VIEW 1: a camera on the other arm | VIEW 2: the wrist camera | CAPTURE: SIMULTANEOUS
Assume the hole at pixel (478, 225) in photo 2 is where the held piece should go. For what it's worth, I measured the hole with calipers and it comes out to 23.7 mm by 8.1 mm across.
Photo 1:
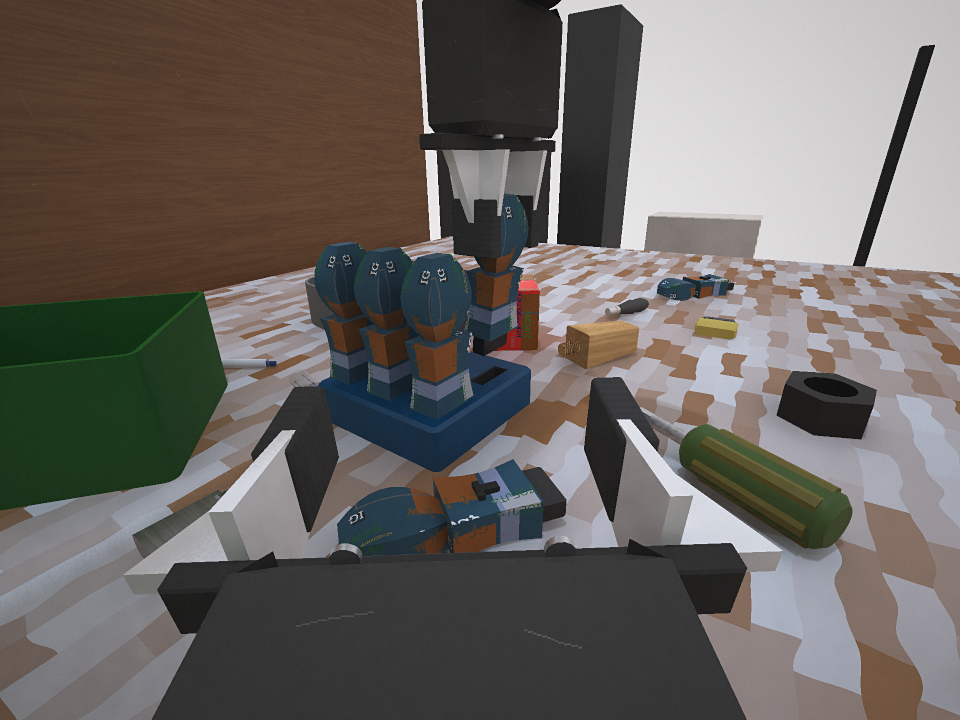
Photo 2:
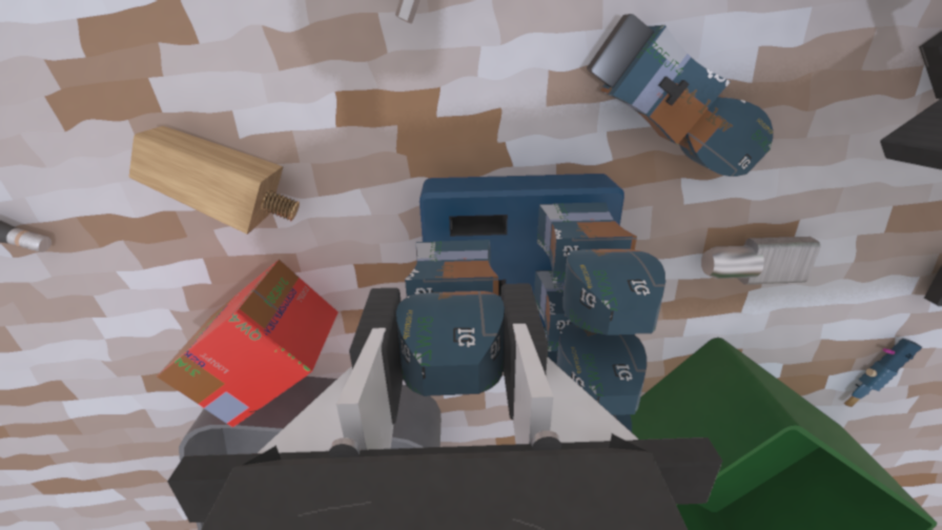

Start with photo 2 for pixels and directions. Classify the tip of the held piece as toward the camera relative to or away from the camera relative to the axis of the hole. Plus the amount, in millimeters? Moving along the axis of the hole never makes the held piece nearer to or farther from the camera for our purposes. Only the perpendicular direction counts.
7 mm away
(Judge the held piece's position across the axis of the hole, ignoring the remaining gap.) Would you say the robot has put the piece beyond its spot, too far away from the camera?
Yes
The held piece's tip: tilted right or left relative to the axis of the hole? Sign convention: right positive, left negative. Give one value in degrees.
-0.3
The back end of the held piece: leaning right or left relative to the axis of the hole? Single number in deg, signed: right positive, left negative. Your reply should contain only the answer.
0.3
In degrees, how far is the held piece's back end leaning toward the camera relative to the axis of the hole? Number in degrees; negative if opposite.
5.9
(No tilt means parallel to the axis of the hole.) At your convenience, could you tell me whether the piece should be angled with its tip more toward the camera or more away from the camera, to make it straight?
Toward
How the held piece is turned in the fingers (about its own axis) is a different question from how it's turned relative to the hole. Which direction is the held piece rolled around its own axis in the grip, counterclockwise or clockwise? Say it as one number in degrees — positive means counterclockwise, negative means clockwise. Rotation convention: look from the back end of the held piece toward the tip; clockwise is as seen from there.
0.0
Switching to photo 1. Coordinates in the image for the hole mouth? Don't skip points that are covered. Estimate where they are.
(488, 375)
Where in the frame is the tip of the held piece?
(489, 348)
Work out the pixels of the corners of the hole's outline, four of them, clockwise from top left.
(470, 380), (494, 366), (506, 369), (482, 384)
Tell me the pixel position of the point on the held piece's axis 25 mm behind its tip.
(493, 308)
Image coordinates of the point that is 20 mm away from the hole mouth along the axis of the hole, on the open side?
(488, 342)
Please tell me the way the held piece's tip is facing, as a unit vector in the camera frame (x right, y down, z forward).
[-0.06, 0.89, 0.45]
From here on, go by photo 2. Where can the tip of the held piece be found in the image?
(454, 252)
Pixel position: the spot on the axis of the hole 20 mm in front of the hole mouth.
(480, 245)
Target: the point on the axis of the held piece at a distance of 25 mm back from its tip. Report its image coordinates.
(453, 276)
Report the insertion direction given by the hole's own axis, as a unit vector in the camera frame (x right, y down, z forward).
[-0.03, -0.47, 0.88]
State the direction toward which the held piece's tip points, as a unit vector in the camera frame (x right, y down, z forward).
[-0.03, -0.37, 0.93]
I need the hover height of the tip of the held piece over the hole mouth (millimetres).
11
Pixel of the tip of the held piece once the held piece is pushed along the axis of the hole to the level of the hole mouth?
(454, 240)
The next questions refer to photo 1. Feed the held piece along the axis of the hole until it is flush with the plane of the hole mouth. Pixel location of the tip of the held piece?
(489, 366)
